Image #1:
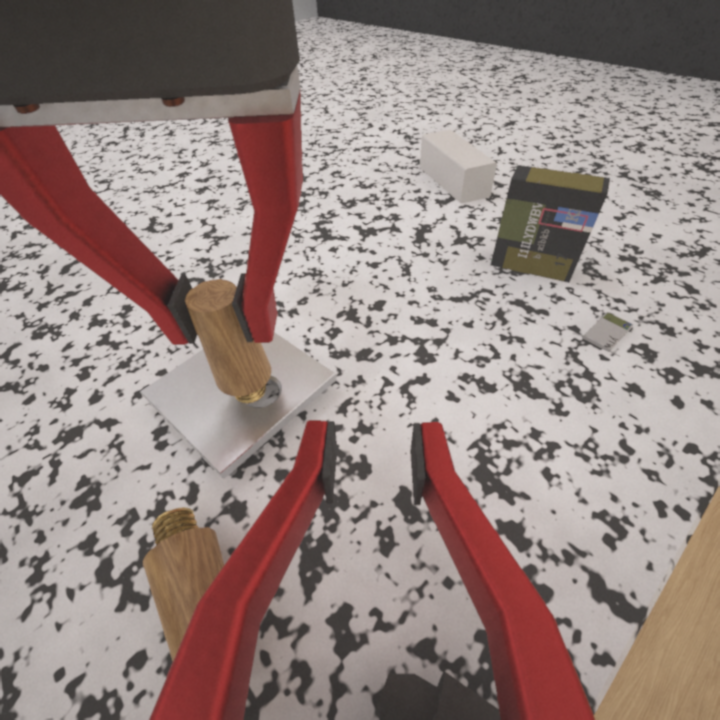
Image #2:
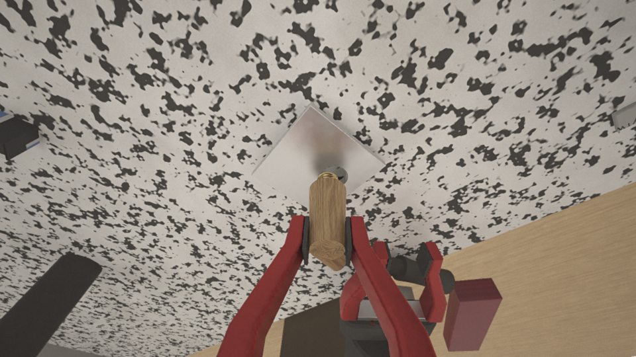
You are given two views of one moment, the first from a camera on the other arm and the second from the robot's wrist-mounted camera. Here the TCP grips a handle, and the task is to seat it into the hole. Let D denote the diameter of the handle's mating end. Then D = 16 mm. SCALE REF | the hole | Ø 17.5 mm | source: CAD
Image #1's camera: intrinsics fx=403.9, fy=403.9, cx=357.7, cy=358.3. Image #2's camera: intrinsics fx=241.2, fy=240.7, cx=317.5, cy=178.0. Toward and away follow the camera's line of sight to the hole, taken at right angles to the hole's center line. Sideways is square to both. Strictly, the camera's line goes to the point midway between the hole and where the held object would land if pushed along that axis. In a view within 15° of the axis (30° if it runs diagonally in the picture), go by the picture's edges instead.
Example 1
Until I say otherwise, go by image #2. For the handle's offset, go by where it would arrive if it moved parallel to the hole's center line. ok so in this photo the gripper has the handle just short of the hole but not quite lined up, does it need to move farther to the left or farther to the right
farther to the right
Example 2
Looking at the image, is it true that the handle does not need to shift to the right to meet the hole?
No
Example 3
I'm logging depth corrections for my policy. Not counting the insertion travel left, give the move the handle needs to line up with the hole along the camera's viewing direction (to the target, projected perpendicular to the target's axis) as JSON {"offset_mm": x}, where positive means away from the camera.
{"offset_mm": -1.2}
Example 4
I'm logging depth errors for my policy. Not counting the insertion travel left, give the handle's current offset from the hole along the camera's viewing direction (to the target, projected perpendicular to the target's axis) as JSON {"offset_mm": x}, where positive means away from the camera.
{"offset_mm": 1.2}
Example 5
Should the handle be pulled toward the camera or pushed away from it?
pulled
